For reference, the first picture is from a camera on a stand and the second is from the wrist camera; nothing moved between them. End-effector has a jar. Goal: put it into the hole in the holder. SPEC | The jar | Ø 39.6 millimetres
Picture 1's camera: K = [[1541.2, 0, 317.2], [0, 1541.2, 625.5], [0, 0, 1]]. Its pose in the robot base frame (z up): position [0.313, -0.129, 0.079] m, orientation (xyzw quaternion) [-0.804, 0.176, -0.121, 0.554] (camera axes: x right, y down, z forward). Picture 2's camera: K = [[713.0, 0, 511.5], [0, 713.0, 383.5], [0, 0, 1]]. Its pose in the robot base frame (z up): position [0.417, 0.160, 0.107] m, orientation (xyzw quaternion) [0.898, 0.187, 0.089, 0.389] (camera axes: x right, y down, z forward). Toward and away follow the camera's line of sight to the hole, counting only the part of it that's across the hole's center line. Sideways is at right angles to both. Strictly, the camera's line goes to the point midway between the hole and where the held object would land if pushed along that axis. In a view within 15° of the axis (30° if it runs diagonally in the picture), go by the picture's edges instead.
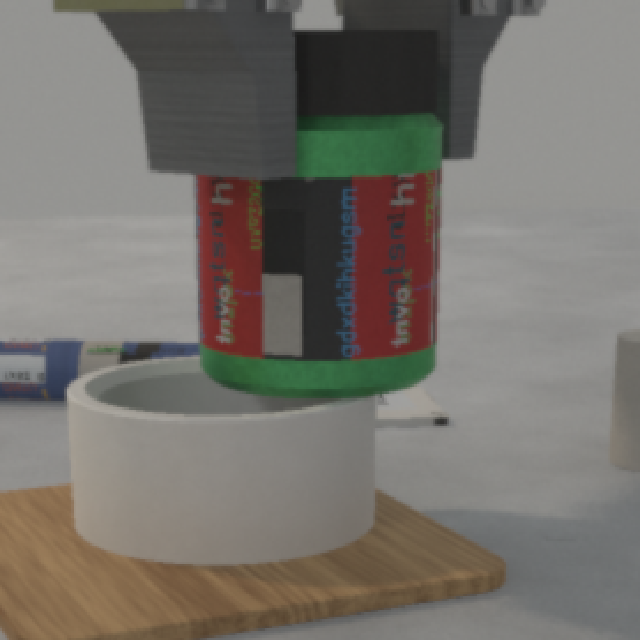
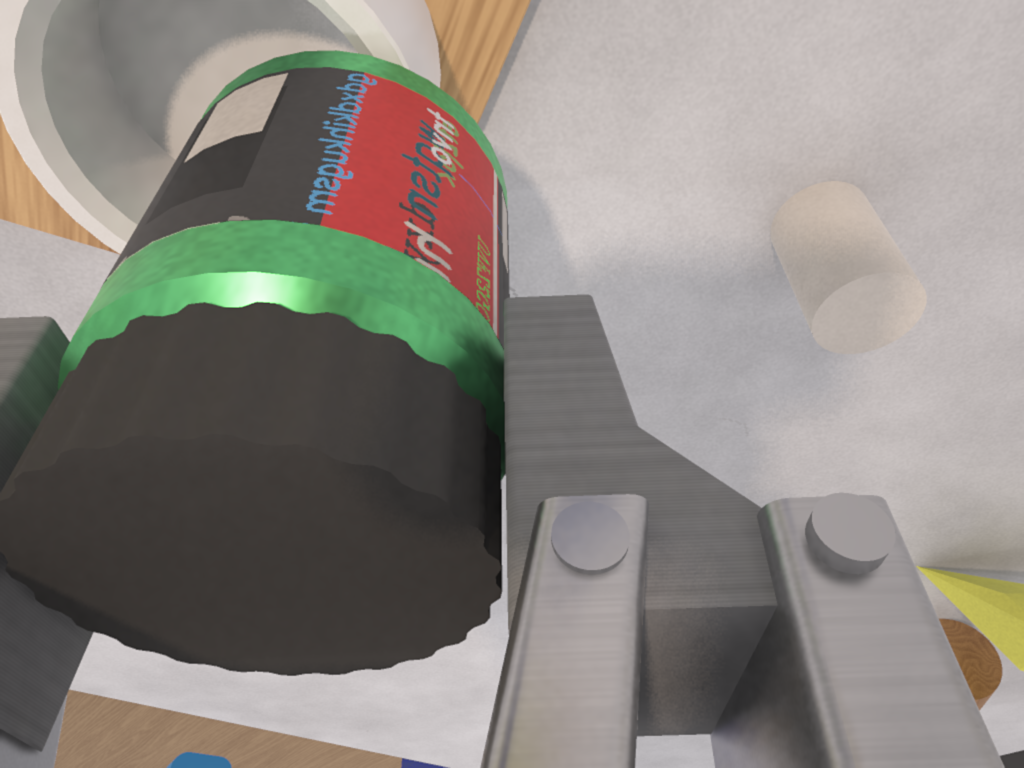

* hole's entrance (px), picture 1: (222, 384)
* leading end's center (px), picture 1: (318, 375)
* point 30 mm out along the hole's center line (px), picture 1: (217, 196)
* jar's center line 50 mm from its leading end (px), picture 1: (317, 59)
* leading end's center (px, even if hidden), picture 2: (355, 199)
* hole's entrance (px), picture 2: (222, 143)
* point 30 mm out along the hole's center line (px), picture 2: (138, 305)
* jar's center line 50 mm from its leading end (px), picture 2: (274, 535)
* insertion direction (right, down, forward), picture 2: [-0.02, -0.73, 0.68]
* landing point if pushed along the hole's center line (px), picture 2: (356, 198)
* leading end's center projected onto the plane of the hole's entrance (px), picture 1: (318, 376)

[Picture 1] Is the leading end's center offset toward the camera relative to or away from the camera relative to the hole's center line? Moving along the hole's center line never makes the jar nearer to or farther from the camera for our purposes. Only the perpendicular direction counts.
away

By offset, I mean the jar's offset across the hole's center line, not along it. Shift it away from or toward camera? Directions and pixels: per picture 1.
Toward
